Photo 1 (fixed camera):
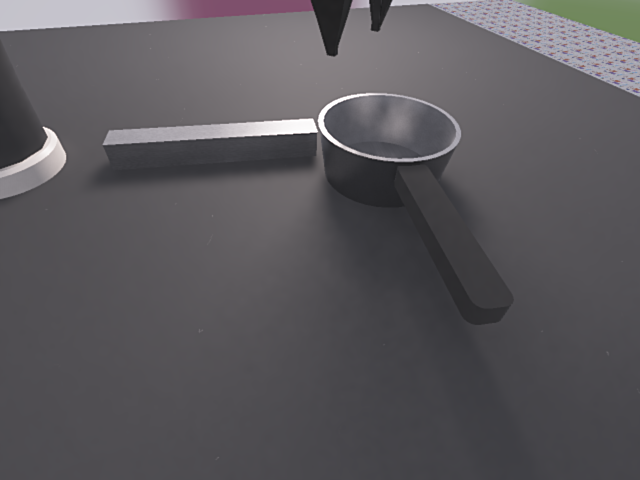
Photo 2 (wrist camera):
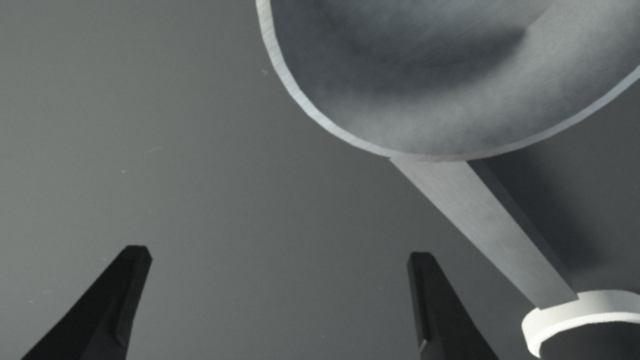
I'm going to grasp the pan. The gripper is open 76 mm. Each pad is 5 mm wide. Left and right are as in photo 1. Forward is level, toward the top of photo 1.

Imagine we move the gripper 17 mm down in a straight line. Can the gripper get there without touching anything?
Yes.
